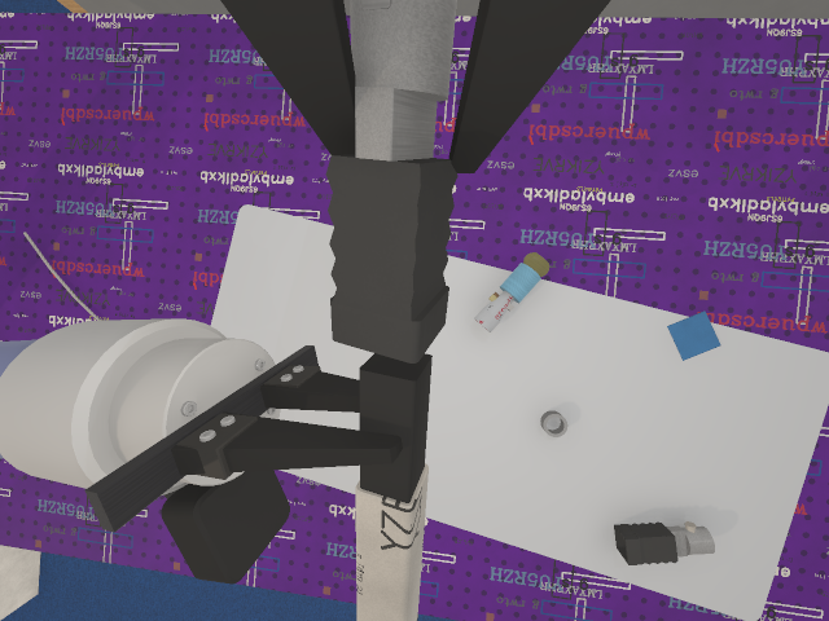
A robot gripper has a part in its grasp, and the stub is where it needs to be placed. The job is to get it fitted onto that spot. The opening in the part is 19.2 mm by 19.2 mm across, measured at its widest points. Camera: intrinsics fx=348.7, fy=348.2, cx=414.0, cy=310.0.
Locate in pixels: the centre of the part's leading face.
[392, 331]
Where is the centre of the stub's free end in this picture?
[397, 361]
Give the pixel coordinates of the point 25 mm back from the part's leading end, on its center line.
[395, 244]
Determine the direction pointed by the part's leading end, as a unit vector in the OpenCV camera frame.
[-0.06, 0.89, 0.45]
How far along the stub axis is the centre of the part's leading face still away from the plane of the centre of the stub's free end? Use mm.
12.2 mm
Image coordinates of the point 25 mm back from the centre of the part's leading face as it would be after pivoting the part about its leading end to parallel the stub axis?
[394, 242]
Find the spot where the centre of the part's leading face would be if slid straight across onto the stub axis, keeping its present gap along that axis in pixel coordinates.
[398, 325]
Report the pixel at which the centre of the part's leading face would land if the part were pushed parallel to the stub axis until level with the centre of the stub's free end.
[391, 369]
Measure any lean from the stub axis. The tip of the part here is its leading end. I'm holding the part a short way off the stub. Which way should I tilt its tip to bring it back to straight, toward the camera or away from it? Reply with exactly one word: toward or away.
toward
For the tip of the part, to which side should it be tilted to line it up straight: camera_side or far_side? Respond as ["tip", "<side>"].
["tip", "camera_side"]
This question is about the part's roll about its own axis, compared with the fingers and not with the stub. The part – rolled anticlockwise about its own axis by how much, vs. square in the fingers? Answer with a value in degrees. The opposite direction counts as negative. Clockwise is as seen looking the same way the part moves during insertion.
-23
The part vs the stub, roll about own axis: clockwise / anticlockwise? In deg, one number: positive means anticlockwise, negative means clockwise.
-4
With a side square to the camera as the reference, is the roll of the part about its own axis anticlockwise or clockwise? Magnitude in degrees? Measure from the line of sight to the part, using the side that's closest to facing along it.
24 degrees clockwise
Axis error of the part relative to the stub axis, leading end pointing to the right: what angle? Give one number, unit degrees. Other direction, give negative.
-1
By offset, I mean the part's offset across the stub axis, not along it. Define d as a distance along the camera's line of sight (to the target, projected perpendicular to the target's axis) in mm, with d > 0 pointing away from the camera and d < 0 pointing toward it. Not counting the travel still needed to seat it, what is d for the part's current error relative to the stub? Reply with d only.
-4.8
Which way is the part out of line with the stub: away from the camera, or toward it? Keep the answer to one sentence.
It is out of line toward the camera.
